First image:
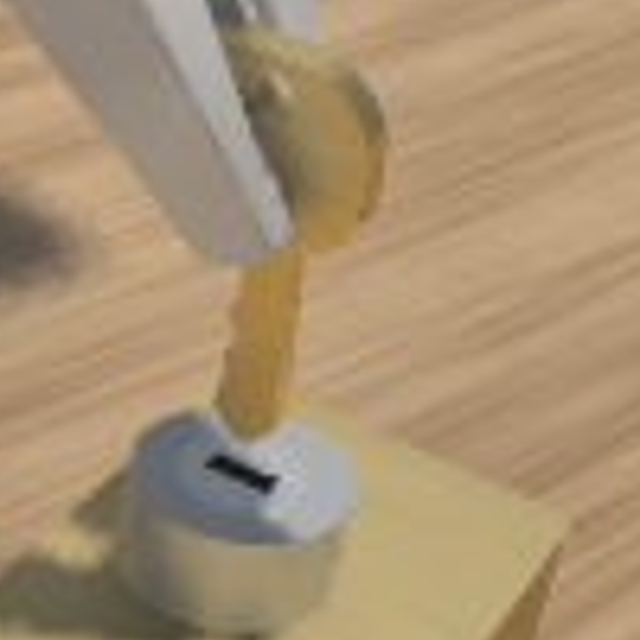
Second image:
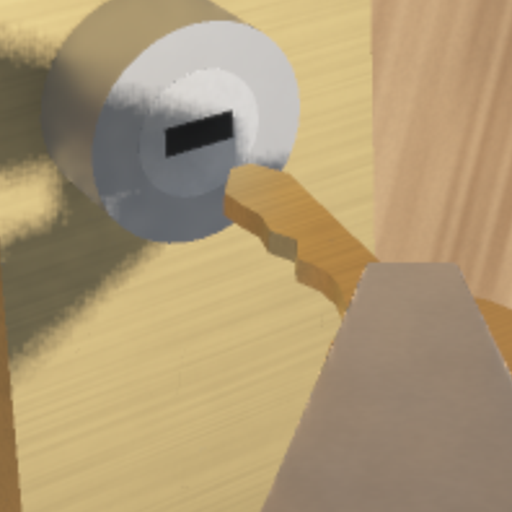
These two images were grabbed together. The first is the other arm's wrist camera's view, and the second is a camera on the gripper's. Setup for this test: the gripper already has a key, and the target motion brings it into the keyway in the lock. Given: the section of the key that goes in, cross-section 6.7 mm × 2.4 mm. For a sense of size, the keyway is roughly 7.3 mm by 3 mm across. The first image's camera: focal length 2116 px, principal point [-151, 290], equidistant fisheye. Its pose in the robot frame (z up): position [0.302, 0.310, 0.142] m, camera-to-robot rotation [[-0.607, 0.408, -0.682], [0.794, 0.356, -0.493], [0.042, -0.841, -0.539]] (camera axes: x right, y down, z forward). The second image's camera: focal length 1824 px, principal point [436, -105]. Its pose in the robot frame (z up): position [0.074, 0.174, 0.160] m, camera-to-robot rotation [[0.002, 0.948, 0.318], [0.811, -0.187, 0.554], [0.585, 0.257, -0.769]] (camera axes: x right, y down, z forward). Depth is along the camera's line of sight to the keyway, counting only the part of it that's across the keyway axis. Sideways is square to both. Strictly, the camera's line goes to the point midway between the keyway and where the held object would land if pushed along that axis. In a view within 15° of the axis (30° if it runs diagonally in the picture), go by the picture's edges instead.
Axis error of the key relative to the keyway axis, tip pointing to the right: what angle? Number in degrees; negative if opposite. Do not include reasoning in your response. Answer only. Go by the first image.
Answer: 3
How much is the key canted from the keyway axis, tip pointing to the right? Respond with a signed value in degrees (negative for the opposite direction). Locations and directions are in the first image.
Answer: 3
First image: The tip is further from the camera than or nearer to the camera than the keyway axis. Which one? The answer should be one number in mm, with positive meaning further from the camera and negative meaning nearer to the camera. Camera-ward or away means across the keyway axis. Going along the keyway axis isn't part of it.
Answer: -2.2
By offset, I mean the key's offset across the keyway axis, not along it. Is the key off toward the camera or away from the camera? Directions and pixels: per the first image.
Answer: toward the camera
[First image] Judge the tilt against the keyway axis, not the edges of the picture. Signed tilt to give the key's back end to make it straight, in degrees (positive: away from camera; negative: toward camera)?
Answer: +8°
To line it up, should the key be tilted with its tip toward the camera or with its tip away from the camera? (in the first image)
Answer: Tilt it 8° with its tip toward the camera.
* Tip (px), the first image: [247, 433]
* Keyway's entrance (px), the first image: [242, 473]
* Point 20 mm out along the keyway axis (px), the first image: [273, 300]
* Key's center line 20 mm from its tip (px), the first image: [263, 267]
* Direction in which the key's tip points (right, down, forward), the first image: [0.05, 0.78, 0.63]
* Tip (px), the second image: [239, 177]
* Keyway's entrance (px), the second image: [199, 133]
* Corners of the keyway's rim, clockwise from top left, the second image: [164, 128], [232, 109], [233, 137], [165, 157]
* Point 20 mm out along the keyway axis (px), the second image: [312, 217]
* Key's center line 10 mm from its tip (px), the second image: [296, 234]
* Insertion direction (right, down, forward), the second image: [-0.59, -0.26, 0.77]
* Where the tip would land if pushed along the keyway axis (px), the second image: [206, 151]
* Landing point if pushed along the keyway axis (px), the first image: [237, 485]
